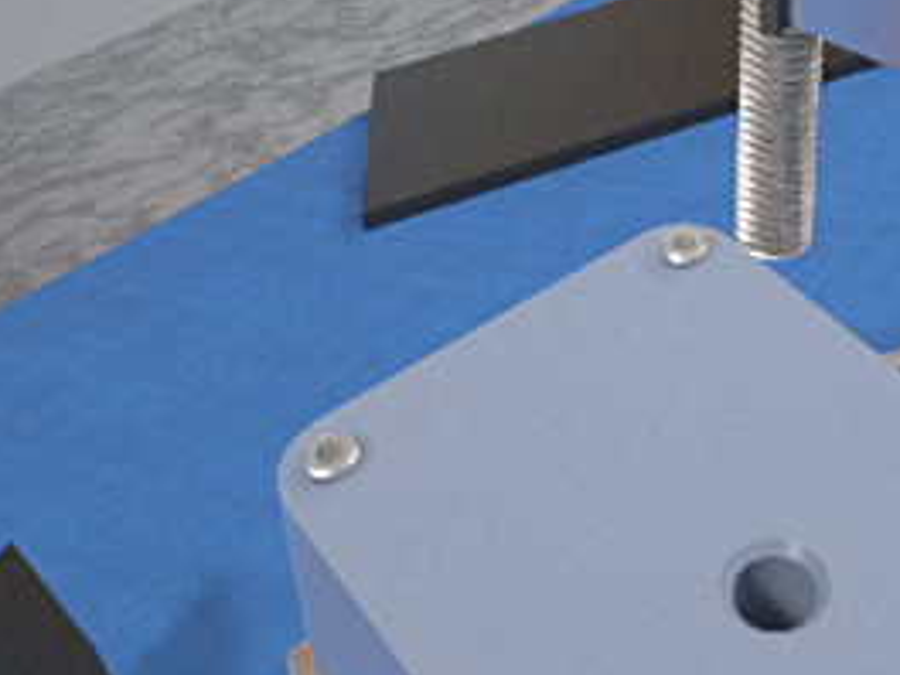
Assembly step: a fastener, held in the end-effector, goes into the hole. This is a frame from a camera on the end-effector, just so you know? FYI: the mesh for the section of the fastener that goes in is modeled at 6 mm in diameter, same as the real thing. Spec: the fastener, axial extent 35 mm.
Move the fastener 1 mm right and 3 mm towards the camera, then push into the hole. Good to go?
Not yet. Swing the fastener's rear end 2° towards the camera, pivoting on its leading end. Then make that move, and push it straight in.
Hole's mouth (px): (775, 585)
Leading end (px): (772, 237)
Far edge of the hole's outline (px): (775, 548)
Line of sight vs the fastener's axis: 50°
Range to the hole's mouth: 14.7 cm
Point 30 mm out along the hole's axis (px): (781, 330)
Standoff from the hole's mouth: 37 mm
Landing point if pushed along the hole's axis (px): (766, 554)
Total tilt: 3°
